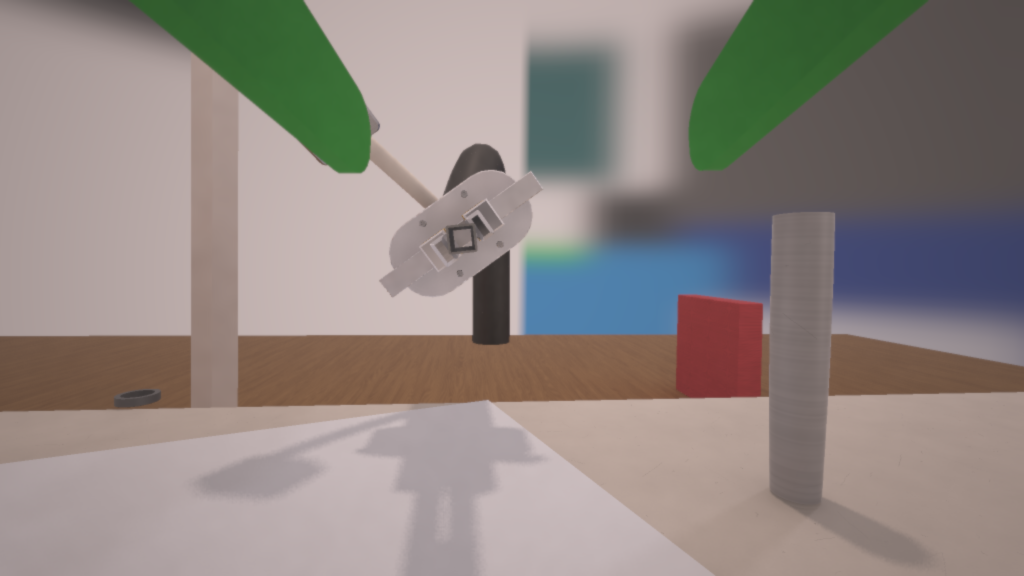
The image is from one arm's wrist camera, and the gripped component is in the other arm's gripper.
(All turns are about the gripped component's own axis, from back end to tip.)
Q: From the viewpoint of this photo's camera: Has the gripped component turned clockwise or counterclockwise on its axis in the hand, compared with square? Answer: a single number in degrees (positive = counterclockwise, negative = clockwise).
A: -30
